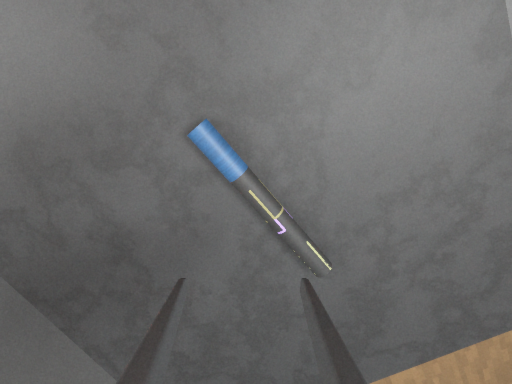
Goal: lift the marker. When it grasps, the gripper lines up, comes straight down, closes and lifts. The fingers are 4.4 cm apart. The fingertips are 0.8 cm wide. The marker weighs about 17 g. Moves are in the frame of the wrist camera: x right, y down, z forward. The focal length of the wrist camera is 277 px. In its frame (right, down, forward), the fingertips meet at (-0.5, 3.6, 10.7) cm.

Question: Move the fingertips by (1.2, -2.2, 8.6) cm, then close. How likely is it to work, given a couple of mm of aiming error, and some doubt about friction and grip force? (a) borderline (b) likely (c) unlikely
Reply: a
